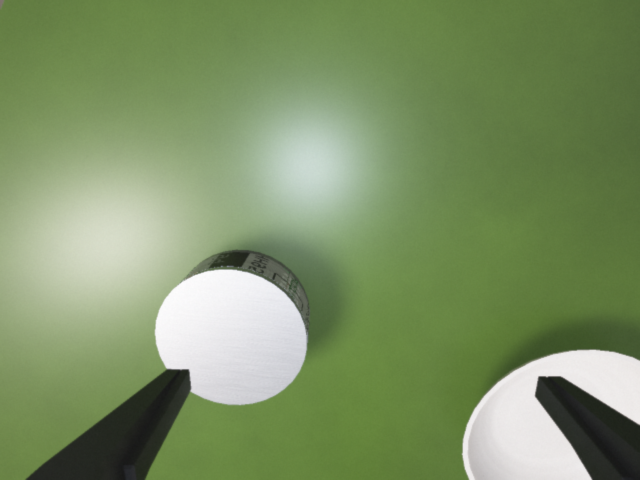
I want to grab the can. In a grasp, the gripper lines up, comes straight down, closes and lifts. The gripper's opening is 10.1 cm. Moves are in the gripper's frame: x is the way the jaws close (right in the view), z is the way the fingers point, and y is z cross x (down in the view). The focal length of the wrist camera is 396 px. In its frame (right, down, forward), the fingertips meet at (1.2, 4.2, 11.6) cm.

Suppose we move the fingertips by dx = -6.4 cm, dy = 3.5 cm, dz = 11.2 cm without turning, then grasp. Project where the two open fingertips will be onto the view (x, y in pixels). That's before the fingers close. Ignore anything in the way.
(152, 311) and (321, 314)

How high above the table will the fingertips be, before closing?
1.8 cm

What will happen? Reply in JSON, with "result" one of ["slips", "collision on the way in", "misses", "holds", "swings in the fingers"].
{"result": "holds"}
